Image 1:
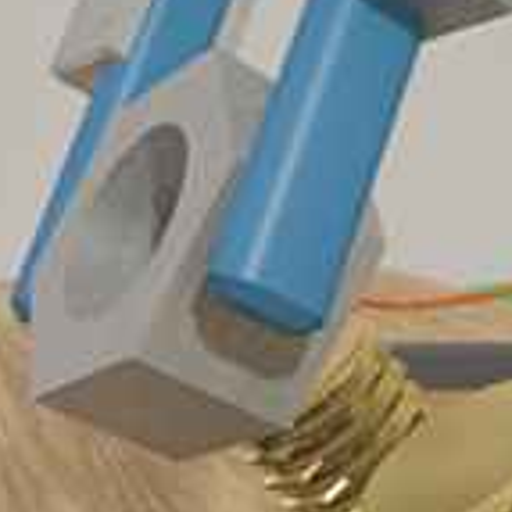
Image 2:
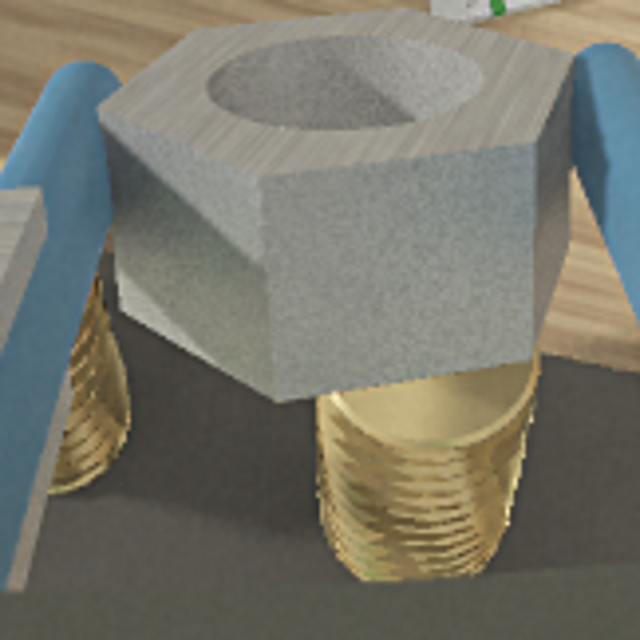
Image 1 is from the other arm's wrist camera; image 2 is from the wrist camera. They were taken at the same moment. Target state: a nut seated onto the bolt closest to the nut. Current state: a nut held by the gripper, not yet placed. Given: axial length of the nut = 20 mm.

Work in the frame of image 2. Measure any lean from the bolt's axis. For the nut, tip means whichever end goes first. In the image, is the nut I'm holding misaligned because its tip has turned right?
Yes
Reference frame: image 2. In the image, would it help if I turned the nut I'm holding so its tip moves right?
No
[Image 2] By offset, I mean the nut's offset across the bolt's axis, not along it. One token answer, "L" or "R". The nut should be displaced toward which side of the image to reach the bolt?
R
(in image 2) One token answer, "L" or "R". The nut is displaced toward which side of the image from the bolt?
L
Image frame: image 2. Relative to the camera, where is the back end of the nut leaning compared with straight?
Away from the camera
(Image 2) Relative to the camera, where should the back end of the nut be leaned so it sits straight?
Toward the camera
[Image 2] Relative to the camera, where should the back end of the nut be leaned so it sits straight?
Toward the camera
